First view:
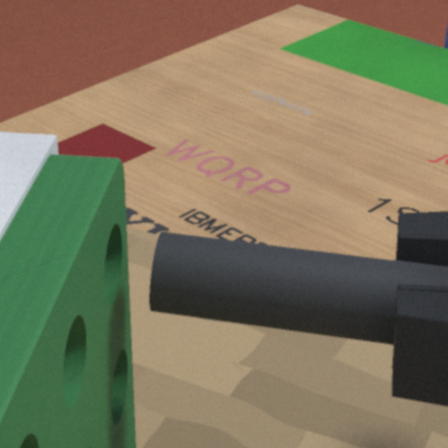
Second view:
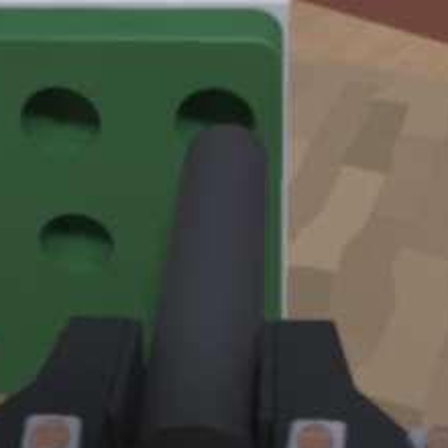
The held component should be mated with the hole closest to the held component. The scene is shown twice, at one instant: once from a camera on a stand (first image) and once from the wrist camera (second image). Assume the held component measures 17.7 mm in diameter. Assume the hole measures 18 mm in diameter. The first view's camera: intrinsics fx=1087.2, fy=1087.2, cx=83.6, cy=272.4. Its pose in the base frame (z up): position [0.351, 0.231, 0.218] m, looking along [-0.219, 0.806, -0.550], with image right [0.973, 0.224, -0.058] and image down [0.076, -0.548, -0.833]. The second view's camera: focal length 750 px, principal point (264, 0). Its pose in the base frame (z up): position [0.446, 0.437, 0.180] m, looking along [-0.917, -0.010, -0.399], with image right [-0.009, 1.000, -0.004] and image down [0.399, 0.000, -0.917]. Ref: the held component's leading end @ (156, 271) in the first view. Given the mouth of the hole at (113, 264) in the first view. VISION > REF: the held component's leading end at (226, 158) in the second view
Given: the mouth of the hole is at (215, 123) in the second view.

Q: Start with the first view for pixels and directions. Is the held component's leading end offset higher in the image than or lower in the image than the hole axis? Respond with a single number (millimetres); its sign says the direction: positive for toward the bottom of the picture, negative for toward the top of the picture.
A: +0.7

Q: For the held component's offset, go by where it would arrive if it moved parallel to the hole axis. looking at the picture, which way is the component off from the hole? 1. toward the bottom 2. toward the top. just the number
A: 1

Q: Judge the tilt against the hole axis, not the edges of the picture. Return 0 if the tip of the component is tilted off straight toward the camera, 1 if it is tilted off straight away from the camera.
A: 0

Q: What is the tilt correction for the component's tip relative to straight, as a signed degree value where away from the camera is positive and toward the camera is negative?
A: +2°

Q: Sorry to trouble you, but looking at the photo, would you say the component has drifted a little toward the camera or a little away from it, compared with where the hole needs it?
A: away

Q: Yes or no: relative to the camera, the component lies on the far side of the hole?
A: Yes
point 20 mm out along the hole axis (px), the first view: (205, 272)
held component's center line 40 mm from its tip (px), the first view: (342, 295)
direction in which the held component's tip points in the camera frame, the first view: [-0.97, -0.13, 0.20]
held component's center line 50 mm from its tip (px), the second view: (204, 368)
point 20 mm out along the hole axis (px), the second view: (206, 179)
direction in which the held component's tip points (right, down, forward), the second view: [0.02, -0.45, 0.89]
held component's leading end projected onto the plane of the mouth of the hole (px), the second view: (229, 134)
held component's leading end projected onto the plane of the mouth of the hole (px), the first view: (117, 268)

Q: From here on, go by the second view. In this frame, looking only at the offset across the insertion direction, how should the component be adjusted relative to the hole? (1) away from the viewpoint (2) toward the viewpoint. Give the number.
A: 2
